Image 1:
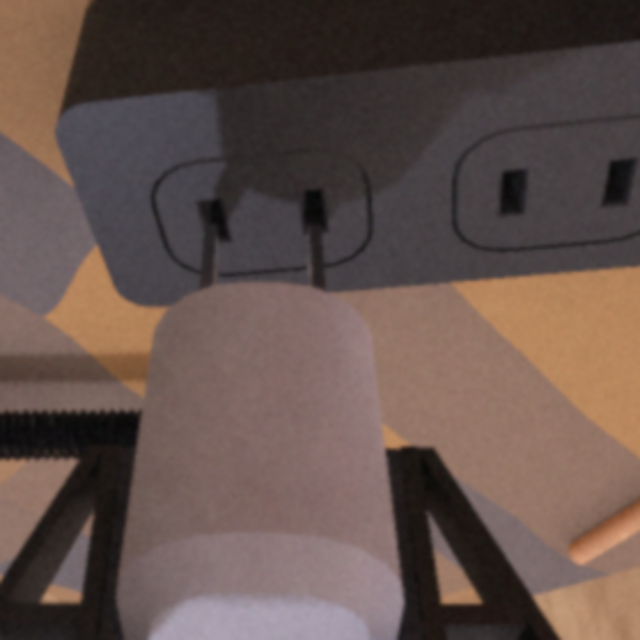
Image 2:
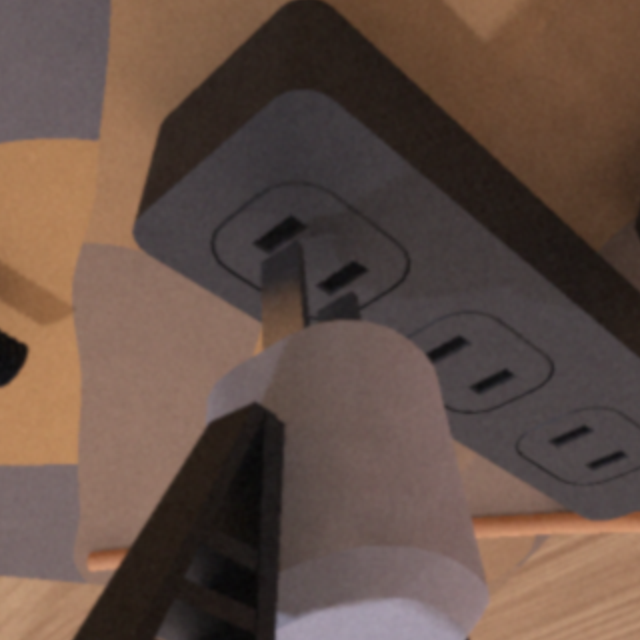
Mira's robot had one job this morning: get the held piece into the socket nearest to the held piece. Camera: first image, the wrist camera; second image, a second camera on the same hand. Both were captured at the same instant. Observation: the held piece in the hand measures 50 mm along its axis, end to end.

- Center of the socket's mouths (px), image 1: [263, 217]
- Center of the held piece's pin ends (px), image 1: [263, 241]
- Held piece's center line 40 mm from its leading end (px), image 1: [260, 543]
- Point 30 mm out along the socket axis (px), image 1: [265, 428]
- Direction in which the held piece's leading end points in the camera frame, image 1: [0.02, -0.61, 0.80]
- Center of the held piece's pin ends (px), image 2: [310, 277]
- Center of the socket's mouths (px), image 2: [311, 257]
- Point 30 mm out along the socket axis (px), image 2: [307, 441]
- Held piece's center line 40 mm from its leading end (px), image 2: [335, 548]
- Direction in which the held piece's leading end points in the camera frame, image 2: [-0.07, -0.63, 0.77]
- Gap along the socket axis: 4 mm
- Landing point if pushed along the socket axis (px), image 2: [310, 257]
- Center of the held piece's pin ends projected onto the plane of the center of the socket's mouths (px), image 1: [262, 218]
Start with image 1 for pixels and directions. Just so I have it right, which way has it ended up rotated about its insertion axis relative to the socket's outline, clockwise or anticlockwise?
Clockwise
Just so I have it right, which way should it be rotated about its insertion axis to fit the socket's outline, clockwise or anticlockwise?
Anticlockwise
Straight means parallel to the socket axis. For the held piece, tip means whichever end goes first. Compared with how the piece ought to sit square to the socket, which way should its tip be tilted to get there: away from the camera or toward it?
Toward it
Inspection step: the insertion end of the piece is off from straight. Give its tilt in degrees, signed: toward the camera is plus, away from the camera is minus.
-6°
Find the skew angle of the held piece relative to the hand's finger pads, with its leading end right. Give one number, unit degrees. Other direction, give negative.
1
